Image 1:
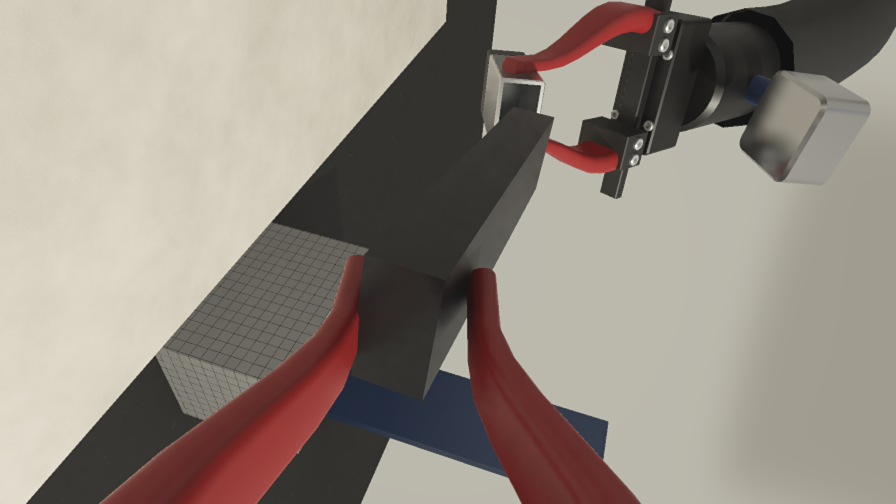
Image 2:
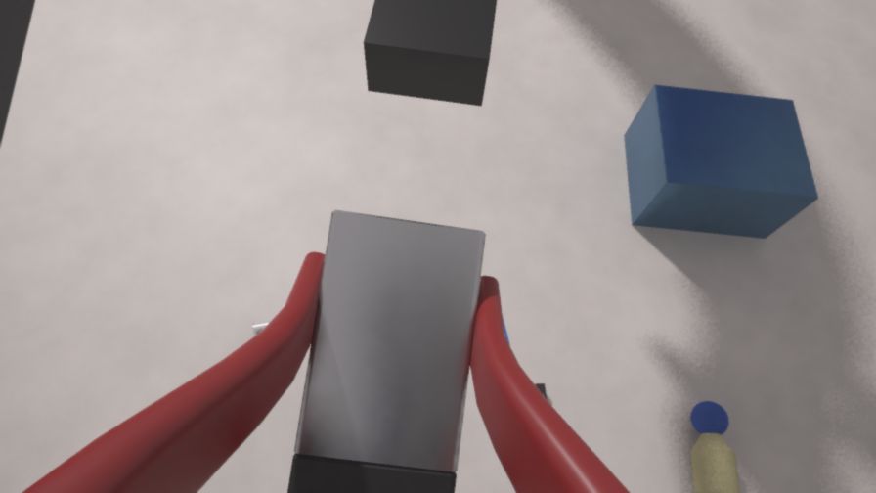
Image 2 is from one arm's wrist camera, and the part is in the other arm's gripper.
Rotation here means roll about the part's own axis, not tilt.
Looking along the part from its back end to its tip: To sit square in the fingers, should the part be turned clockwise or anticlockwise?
Anticlockwise
